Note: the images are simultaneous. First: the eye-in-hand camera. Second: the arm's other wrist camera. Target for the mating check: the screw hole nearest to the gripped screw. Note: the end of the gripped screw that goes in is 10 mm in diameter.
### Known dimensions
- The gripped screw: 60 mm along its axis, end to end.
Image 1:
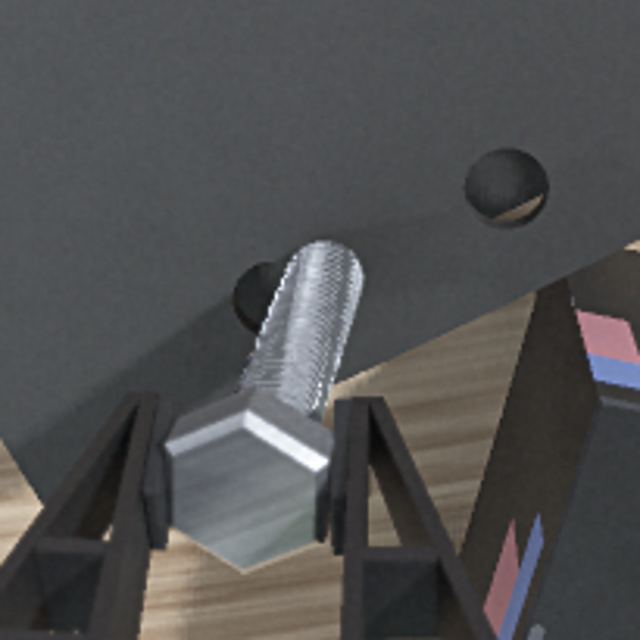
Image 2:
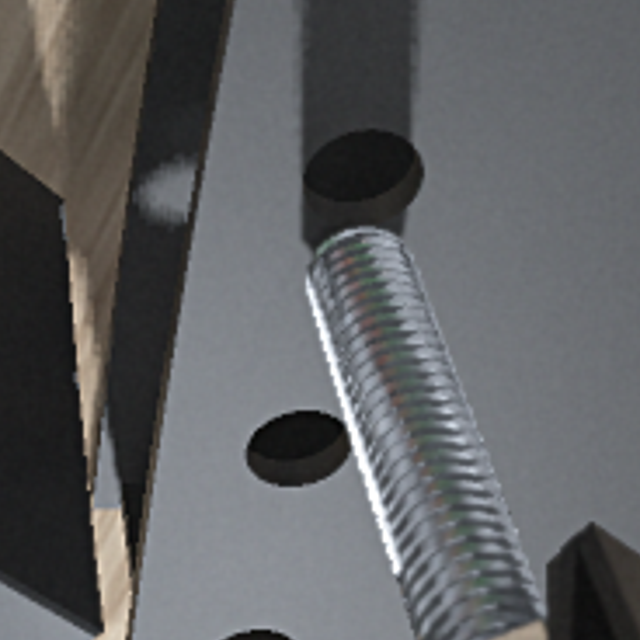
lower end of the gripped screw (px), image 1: (326, 275)
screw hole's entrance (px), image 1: (274, 300)
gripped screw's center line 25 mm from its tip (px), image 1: (297, 352)
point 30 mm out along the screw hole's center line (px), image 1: (253, 391)
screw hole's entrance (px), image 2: (363, 179)
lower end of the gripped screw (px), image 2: (358, 268)
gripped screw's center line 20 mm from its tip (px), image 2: (405, 406)
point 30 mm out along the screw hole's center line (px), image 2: (428, 413)
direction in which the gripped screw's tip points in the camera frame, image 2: [-0.28, -0.73, 0.62]
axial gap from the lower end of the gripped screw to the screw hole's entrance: 2 mm
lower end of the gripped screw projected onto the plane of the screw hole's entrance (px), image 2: (354, 251)
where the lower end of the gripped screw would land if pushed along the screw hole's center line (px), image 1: (327, 269)
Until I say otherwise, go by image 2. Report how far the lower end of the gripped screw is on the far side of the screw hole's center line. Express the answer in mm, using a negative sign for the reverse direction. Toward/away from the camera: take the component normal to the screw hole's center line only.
8
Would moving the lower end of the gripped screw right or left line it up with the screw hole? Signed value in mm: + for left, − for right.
-2
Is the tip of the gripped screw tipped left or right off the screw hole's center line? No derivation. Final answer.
left
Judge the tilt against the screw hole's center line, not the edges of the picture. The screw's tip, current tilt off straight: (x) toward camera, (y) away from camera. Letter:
y
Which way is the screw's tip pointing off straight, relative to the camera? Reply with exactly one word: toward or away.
away
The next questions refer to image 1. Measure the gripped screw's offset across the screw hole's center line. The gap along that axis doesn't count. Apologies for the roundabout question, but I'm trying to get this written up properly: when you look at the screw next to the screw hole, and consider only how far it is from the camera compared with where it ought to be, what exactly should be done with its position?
Move it farther from the camera
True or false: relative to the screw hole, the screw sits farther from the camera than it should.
False
